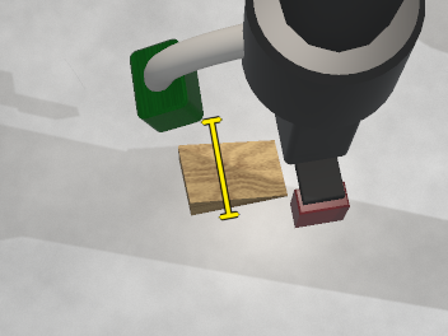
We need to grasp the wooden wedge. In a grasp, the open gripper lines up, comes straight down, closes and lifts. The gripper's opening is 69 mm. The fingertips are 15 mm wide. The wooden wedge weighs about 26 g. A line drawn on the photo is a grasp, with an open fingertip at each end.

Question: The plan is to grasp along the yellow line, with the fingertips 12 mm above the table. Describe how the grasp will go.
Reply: It's held firmly, and lifts cleanly.
